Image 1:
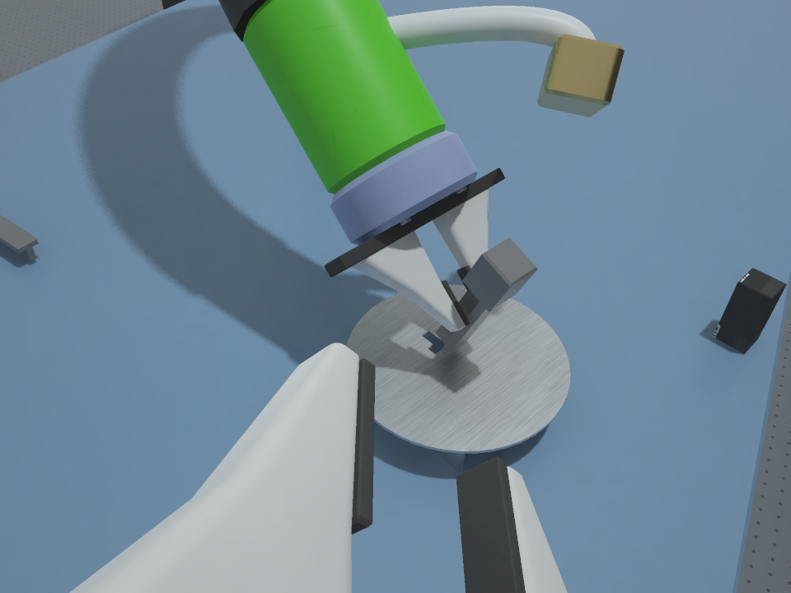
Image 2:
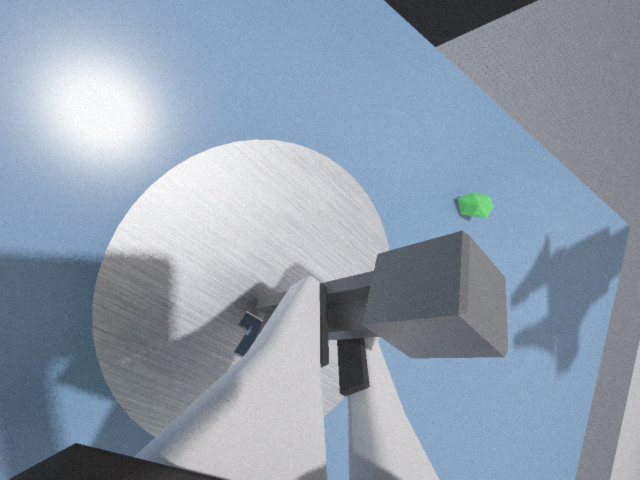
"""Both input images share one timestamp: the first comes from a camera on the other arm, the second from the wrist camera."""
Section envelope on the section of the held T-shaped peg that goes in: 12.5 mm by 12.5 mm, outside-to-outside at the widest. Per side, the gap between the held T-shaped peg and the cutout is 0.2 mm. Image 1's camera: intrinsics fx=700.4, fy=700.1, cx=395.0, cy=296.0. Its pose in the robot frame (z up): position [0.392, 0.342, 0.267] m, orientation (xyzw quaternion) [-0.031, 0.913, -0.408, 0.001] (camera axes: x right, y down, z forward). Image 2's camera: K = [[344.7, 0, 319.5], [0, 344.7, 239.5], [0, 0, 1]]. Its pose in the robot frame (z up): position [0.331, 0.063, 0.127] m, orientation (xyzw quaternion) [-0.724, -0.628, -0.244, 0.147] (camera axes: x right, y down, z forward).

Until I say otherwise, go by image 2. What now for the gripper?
Tilt the held T-shaped peg's tail end 13° to the left and 19° toward the bottom of the picture, pivoting on its tip. Shift the held T-shaped peg 3.9 mm to the left and 5.7 mm toward the bottom of the picture. Then guide it straight in.
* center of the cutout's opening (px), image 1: [435, 339]
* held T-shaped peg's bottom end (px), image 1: [446, 341]
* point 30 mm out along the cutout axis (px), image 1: [439, 294]
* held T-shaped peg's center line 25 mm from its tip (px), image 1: [466, 316]
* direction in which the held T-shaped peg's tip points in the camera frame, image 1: [-0.30, 0.50, 0.81]
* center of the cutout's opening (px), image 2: [251, 338]
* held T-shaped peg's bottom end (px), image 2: [266, 323]
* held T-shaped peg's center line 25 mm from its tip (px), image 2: [318, 316]
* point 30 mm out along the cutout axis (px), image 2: [293, 376]
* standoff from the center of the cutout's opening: 4.2 mm
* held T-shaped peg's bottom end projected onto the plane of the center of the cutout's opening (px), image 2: [261, 319]
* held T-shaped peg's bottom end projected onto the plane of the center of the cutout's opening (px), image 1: [445, 347]
